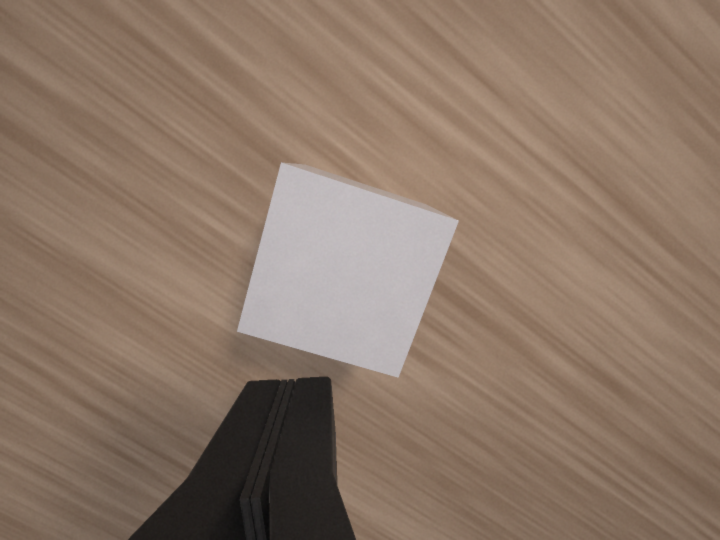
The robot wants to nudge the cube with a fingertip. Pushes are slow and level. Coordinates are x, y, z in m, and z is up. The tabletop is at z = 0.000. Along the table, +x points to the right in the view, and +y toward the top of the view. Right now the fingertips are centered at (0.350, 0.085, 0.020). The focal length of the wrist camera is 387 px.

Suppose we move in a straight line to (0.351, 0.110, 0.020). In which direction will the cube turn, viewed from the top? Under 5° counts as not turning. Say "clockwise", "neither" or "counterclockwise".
clockwise

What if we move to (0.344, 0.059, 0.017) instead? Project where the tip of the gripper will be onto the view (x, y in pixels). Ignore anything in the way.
(274, 492)

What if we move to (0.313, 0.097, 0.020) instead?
(118, 361)
